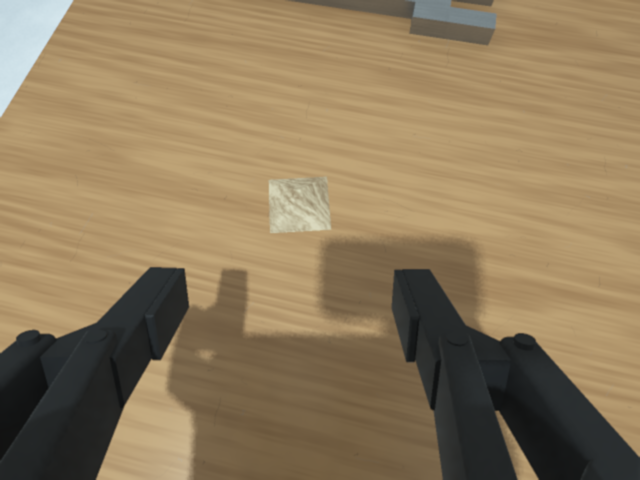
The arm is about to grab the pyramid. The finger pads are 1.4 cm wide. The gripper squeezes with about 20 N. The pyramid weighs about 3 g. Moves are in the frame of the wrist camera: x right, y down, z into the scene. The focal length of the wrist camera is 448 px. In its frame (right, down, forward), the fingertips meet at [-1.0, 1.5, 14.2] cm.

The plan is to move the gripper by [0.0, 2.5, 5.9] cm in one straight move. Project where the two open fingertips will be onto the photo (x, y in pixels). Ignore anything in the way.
[226, 328] and [371, 329]

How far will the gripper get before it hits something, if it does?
All the way

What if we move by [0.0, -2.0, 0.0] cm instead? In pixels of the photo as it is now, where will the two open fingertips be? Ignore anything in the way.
[187, 225] and [392, 226]

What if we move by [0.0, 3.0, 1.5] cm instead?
[199, 369] and [385, 370]

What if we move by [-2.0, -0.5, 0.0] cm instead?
[123, 273] and [327, 274]
